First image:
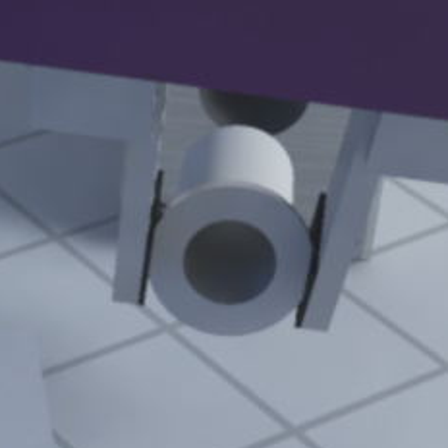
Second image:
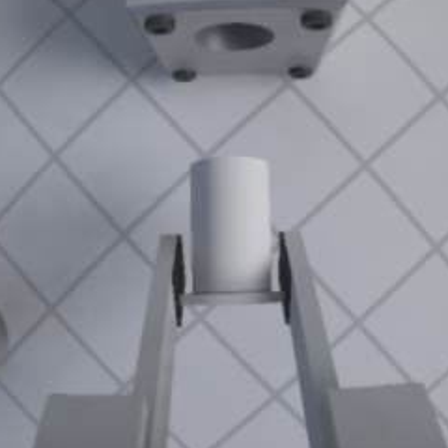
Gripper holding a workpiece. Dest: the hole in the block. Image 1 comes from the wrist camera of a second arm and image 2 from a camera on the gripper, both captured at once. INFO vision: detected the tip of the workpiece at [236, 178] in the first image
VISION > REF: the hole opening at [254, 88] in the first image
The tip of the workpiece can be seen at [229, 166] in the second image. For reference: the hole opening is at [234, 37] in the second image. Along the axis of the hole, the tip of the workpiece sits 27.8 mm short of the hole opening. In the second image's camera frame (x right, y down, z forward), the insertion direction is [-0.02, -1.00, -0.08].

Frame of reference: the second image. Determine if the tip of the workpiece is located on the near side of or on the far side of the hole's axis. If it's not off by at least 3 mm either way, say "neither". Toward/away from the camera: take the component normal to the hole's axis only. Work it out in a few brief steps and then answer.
The second image: leading end at [229, 166], hole at [234, 37]
The first image: leading end at [236, 178], hole at [254, 88]
Let g be the gap along the axis, d the offset away from the second image's camera, and s the offset to the right in the second image
s ≈ -1.5 mm
In the second image it looks 25.9 mm out along the axis: 0.93 g + 0.36 d = 25.9
In the first image it looks 12.7 mm out along the axis: 0.46 g + 0.89 d + 0.06 s = 12.7
Solving: g = 27.9 mm, d = 0.0 mm
Answer: neither
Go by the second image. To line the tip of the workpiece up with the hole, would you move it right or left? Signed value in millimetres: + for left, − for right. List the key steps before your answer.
Leading end at [229, 166], hole at [234, 37]
Gap along the axis ≈ 27.8 mm
Pushed straight in, it lands at [227, 37]
Its miss has a component of 7.1 px left
Scale that way ≈ 4.74 px/mm
Offset = 7.1 / 4.74 = 1.5 mm
Answer: -1.5
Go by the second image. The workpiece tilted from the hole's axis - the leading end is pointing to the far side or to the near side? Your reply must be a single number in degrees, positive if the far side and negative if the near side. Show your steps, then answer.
If it were straight, the workpiece would be seen about 84° from end-on
It's seen about 77° from end-on
Its rear end leans 84 - 77 = 7° to the near side, so its leading end points to the far side
Answer: +7
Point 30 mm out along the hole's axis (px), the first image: [245, 188]
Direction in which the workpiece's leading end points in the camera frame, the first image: [0.15, -0.51, 0.85]
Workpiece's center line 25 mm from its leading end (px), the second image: [232, 289]
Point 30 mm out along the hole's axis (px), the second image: [236, 176]
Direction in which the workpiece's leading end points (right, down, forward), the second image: [-0.03, -1.00, 0.04]
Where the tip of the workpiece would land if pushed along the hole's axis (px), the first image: [245, 87]
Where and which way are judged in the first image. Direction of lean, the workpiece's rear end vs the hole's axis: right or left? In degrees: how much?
0 deg
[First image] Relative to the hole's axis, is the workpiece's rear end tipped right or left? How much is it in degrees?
0 deg
